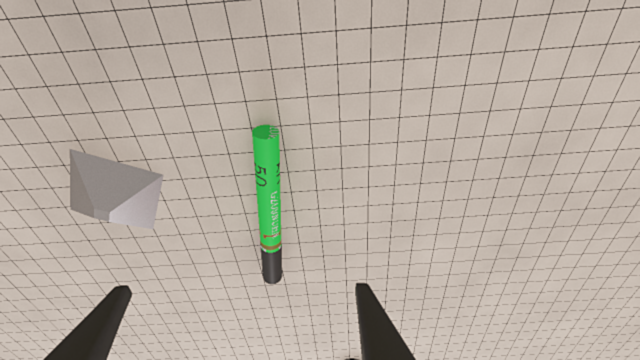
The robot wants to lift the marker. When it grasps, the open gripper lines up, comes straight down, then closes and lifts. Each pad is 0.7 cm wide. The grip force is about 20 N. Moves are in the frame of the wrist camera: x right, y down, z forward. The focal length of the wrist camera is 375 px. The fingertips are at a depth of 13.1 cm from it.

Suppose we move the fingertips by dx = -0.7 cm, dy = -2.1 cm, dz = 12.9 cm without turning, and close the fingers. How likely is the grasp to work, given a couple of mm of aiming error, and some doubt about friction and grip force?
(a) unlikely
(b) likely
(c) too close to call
b
